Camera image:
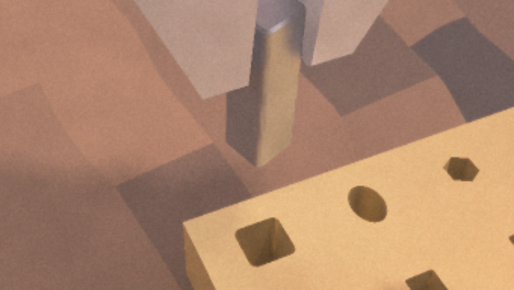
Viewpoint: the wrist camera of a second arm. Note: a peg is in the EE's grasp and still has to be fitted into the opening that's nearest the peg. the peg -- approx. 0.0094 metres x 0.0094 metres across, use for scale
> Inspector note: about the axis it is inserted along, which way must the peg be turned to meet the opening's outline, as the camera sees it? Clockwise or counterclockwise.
clockwise
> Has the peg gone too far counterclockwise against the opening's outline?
Yes
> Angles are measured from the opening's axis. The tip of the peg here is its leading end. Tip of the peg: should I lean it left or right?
Right.
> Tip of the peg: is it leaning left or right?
Left.
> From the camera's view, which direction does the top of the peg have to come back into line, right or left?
Left
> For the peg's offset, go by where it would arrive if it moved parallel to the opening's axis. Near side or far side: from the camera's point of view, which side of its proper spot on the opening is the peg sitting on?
Far side
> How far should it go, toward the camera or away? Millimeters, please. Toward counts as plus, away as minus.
+4.5 mm
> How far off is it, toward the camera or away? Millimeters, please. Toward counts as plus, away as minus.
-4.5 mm
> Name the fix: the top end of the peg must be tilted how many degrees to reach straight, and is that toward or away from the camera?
5 degrees away from the camera
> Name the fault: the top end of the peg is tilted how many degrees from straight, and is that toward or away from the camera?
5 degrees toward the camera
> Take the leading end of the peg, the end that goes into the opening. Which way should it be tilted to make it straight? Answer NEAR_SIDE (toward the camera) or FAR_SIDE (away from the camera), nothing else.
NEAR_SIDE
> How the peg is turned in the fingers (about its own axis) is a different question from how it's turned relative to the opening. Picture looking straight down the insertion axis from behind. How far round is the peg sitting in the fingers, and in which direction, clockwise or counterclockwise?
20° counterclockwise
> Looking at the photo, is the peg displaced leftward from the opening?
Yes
